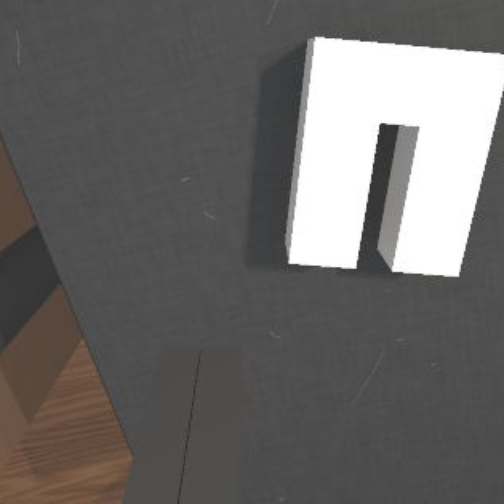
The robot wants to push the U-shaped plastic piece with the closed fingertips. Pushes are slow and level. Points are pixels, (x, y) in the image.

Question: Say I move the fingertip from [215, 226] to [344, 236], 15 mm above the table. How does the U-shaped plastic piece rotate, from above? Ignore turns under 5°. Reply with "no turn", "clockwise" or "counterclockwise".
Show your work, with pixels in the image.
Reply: In the image, it goes mostly right.
The center of mass is at [385, 154].
The push's line passes below the center of mass.
Pushing right, below the center of mass, turns it counterclockwise.
Answer: counterclockwise
